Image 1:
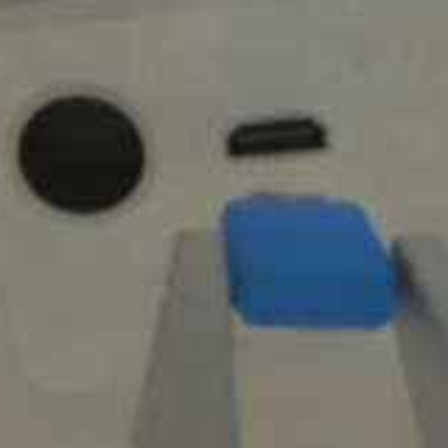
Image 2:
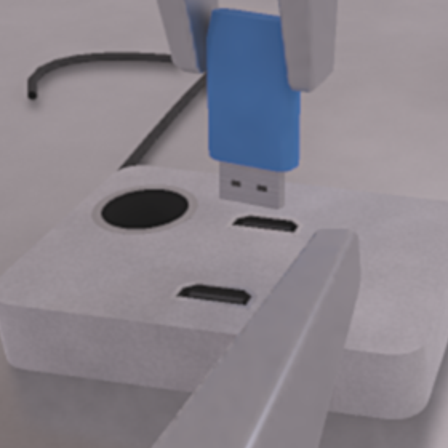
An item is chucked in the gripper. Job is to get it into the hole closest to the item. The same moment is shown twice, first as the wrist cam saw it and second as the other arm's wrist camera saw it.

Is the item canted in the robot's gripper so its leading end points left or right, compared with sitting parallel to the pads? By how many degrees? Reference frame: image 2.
0°

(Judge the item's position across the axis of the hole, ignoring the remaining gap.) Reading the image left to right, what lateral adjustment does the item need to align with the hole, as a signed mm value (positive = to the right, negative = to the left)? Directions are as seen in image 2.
+2 mm

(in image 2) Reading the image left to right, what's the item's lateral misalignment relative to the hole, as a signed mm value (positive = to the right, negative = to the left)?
-2 mm

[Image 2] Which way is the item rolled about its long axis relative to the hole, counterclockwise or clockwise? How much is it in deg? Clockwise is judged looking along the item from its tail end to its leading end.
clockwise, 7°

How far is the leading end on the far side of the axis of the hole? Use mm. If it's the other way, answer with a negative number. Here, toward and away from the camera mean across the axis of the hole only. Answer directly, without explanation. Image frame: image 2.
-7

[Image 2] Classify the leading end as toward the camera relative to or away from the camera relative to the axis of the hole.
toward

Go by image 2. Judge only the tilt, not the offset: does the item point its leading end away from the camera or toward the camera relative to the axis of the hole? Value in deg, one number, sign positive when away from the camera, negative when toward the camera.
-9

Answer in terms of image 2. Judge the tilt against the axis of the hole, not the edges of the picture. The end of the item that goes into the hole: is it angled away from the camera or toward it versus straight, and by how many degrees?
Toward the camera, 9°
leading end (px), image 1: (287, 207)
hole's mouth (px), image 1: (276, 137)
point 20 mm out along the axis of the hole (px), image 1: (285, 193)
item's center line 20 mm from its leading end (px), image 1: (300, 248)
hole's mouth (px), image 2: (266, 223)
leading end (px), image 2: (254, 201)
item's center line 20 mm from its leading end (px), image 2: (254, 112)
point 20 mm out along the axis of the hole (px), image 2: (259, 144)
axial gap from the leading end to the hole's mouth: 10 mm
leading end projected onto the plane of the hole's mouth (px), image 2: (257, 239)
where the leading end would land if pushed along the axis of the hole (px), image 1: (282, 180)

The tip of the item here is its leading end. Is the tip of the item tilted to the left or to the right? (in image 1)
The tip is tilted to the left.
